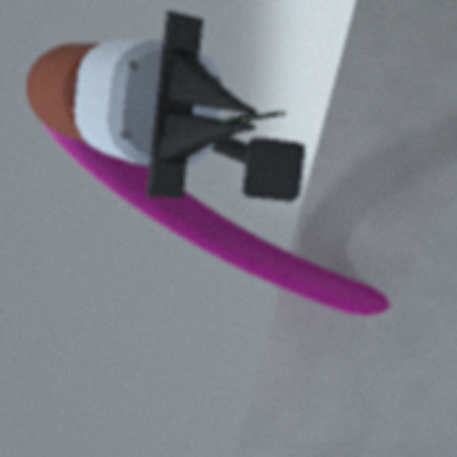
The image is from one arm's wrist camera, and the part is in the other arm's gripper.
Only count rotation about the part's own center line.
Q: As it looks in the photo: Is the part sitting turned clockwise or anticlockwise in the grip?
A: Anticlockwise
